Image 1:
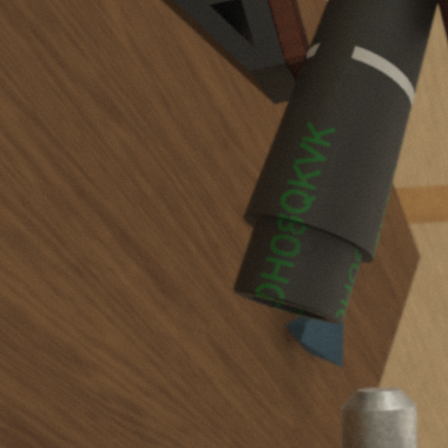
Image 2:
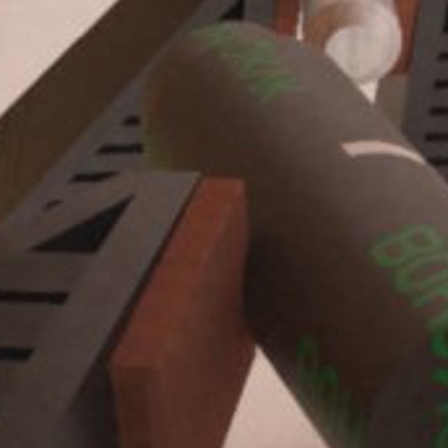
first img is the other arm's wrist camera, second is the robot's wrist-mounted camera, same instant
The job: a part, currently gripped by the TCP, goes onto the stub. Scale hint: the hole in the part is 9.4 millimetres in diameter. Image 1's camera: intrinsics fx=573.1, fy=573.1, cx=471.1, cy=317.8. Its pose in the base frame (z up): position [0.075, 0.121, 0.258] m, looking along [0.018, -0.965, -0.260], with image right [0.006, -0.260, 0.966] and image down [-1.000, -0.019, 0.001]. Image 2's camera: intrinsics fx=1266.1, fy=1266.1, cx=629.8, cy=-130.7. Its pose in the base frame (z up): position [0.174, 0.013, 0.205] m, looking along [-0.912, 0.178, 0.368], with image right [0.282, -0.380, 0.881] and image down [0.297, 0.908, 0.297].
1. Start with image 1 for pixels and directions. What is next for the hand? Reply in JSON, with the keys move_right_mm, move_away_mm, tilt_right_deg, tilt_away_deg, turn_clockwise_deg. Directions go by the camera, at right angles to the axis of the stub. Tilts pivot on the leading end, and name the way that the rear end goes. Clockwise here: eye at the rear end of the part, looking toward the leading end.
{"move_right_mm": 10.4, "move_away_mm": -2.8, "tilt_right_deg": -17, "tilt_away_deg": -4, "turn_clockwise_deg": 0}
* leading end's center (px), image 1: (288, 308)
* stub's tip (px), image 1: (378, 389)
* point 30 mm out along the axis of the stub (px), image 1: (376, 139)
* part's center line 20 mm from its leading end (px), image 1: (336, 156)
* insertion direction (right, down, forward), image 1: [0.01, 1.00, -0.02]
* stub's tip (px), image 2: (353, 52)
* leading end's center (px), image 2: (224, 99)
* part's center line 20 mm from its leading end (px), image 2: (301, 195)
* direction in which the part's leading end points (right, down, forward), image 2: [-0.52, -0.17, 0.83]
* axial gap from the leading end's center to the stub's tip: 9.8 mm
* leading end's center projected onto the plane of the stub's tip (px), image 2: (228, 47)
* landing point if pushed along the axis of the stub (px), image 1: (288, 390)

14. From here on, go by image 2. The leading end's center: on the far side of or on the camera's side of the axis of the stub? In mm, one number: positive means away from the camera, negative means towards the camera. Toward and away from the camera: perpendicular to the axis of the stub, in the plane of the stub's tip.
-1.3

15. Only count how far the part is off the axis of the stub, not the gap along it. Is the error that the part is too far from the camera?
No
